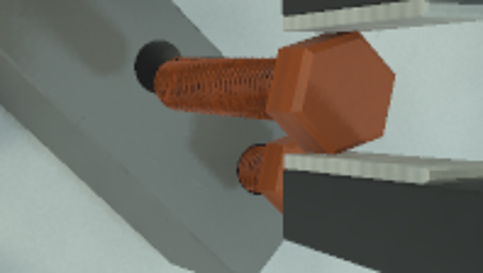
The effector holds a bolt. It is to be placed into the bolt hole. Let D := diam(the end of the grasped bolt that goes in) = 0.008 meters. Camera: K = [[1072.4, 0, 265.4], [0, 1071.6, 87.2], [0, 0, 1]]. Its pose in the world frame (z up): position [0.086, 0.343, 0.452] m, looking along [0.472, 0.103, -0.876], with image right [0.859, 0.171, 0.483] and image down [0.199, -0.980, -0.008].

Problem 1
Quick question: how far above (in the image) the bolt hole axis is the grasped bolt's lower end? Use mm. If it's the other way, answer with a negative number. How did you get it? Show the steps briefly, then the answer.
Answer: Leading end at (178, 84), bolt hole at (159, 66)
Gap along the axis ≈ 14.5 mm
Pushed straight in, it lands at (140, 85)
Its miss has a component of 17.2 px toward the bottom of the picture
Scale that way ≈ 6.26 px/mm
Offset = 17.2 / 6.26 = 2.7 mm
=> -2.7
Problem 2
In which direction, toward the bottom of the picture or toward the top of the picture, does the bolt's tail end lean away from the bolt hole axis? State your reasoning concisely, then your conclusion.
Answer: Leading end at (178, 84)
30 mm back along its center line: (279, 89)
If it were straight, that would be at (278, 81)
The difference has a component of 8.3 px toward the bottom of the picture
At about 8.15 px/mm, that's 8.3 / 8.15 = 1.0 mm
Its tail end leans asin(1.0 / 30) = 2° that way, so its leading end points toward the top of the picture
=> Down
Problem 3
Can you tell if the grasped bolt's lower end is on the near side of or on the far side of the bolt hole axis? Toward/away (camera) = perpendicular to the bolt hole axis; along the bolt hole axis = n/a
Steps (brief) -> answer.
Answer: Leading end at (178, 84), bolt hole at (159, 66)
Gap along the axis ≈ 14.5 mm
Pushed straight in, it lands at (140, 85)
Its miss has a component of 19.9 px to the near side
Scale that way ≈ 5.81 px/mm
Offset = 19.9 / 5.81 = 3.4 mm
=> Near side
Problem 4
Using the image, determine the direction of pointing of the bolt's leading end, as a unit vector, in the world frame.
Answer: [-0.01, 0.03, -1.00]
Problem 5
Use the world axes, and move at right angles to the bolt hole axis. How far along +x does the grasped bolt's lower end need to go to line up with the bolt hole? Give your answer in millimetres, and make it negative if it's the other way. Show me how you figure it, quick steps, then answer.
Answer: Move toward the bottom of the picture ≈ -2.7 mm, along [0.25, -0.97, 0.00]
Move to the far side ≈ 3.4 mm, along [0.97, 0.25, 0.00]
x: -2.7 × 0.25 + 3.4 × 0.97 = 2.6 mm
=> 2.6
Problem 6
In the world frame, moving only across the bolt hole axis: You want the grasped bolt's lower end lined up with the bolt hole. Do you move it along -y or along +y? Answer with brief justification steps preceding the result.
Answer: Move toward the bottom of the picture ≈ -2.7 mm, along [0.25, -0.97, 0.00]
Move to the far side ≈ 3.4 mm, along [0.97, 0.25, 0.00]
y: -2.7 × -0.97 + 3.4 × 0.25 = 3.5 mm
=> +y
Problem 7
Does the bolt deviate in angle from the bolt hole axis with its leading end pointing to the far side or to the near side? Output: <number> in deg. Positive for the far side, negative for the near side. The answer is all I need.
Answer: 0
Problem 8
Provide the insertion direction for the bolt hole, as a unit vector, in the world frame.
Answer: [0.00, 0.00, -1.00]
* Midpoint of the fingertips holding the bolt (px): (316, 92)
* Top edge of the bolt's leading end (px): (177, 57)
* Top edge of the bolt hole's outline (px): (158, 40)
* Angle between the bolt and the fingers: 2 degrees
